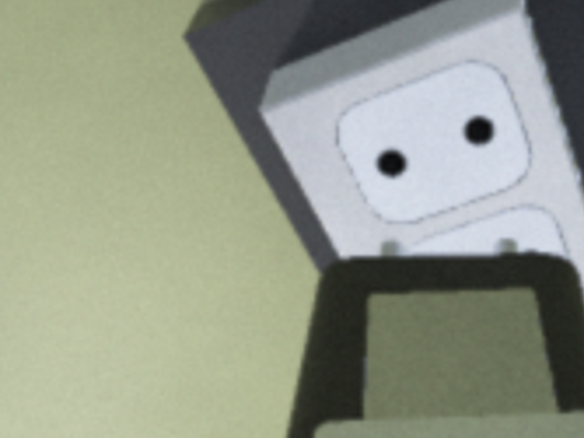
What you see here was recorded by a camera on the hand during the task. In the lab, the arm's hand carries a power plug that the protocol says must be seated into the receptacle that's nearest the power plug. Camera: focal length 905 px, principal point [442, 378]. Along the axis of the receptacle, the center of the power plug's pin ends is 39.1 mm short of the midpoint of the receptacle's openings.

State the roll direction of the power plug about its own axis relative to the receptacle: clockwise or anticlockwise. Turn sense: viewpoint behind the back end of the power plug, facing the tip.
Clockwise
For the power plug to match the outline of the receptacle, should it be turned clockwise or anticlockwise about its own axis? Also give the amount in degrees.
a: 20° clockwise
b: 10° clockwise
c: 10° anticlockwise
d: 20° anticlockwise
d
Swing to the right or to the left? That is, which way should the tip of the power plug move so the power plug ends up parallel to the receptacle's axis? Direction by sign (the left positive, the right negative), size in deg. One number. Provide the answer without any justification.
1
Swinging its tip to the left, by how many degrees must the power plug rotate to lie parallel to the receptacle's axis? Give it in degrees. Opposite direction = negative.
1
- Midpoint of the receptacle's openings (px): [435, 147]
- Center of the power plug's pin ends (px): [449, 248]
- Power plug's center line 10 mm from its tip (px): [449, 279]
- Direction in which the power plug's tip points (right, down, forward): [0.00, -0.61, 0.79]
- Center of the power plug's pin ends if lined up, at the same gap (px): [437, 252]
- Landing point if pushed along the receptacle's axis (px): [444, 143]
